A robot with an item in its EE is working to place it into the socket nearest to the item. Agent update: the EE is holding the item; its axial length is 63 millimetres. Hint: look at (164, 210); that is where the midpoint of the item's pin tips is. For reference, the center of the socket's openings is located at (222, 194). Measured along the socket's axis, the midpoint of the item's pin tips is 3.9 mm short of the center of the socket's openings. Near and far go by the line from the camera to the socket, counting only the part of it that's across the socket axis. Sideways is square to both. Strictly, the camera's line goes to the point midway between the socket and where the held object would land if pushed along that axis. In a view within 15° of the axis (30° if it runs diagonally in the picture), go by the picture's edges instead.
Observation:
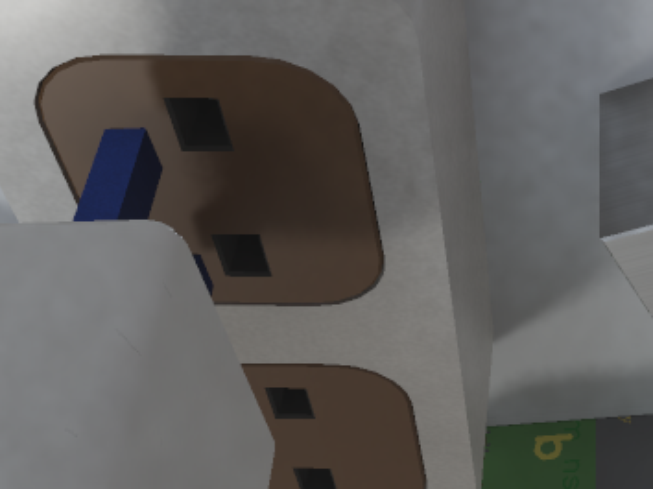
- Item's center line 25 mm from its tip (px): (102, 433)
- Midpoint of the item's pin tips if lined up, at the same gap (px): (213, 221)
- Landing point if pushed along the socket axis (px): (175, 183)
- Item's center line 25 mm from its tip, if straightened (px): (84, 424)
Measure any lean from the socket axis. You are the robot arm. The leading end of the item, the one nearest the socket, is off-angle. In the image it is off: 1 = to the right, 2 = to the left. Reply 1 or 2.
2
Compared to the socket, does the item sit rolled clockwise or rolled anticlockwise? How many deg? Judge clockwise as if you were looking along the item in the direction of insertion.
0 deg
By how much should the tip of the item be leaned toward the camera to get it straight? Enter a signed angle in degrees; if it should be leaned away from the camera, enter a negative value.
-2°
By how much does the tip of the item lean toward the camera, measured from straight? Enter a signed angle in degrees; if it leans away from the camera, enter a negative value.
2°
